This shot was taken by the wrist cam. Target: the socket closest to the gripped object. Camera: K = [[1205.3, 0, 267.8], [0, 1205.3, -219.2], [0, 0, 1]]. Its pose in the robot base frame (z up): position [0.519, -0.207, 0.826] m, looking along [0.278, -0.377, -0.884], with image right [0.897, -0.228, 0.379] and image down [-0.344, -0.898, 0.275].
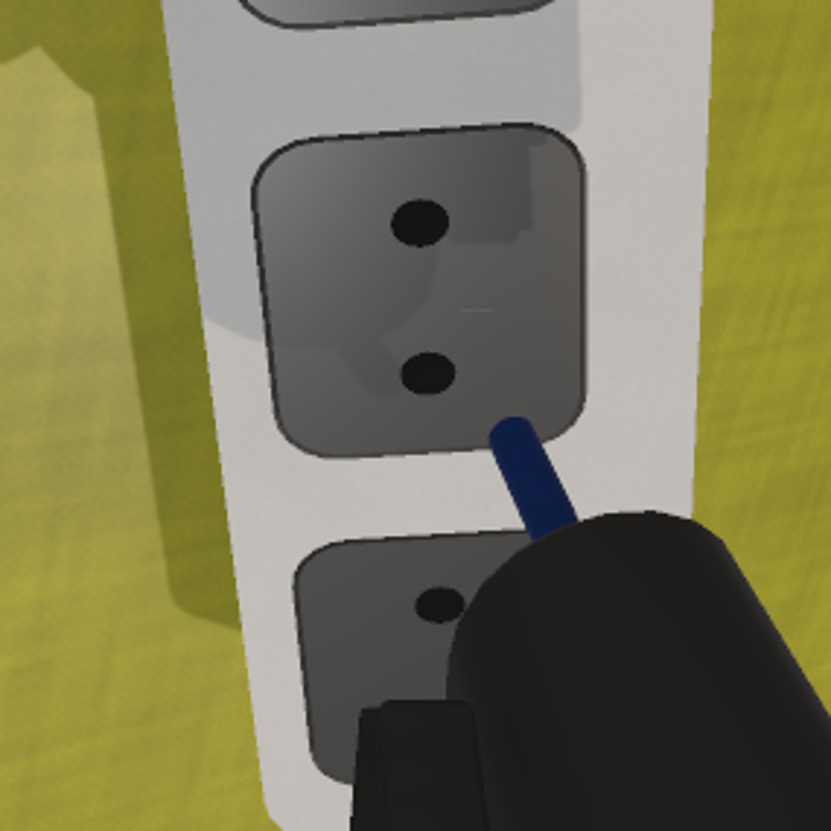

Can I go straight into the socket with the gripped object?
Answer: Not yet. Tilt the gripped object's rear end 11 degrees to the left, pivoting on its leading end. Roll it 5 degrees anticlockwise, as seen from its rear end. Move the gripped object 4 mm to the left and 13 mm toward the viewer. Then slide it straight in.
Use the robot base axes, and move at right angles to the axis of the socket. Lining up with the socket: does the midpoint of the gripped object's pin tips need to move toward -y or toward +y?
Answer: +y
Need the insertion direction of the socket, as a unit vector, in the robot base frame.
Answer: [0.38, -0.06, -0.92]
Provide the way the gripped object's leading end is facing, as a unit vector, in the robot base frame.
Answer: [0.19, -0.04, -0.98]
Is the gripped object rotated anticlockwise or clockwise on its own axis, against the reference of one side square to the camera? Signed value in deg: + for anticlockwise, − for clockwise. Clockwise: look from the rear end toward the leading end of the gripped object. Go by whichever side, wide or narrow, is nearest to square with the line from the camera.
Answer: -21
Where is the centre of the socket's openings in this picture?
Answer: [424, 300]
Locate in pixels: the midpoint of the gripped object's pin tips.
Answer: [502, 510]
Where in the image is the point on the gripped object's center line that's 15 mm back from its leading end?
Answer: [570, 669]
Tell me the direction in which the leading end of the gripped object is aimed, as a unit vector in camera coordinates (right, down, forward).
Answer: [-0.19, -0.30, 0.93]
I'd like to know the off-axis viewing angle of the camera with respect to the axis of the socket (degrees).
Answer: 43
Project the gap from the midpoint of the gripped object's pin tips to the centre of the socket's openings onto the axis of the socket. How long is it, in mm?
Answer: 13 mm
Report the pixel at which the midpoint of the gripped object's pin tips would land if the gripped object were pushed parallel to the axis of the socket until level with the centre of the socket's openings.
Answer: [478, 394]
